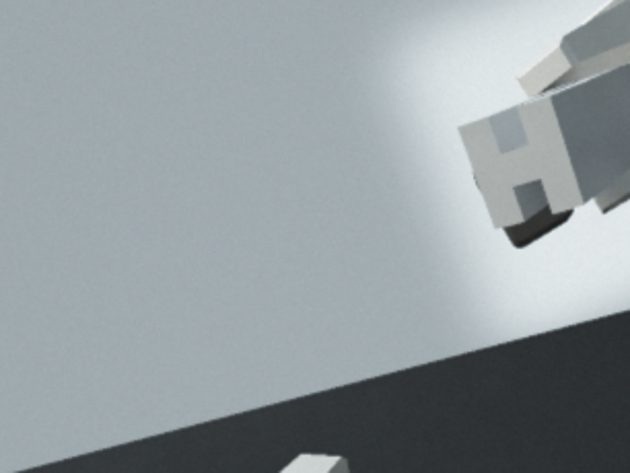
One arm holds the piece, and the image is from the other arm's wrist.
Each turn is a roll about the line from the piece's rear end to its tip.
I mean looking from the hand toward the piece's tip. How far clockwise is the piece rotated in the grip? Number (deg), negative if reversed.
-17
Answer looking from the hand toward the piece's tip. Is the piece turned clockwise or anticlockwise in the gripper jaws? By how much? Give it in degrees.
anticlockwise, 17°
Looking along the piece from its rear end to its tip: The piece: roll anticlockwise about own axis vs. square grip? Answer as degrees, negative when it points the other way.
17
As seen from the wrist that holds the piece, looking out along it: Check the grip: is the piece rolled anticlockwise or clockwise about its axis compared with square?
anticlockwise
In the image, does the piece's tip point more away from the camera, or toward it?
toward
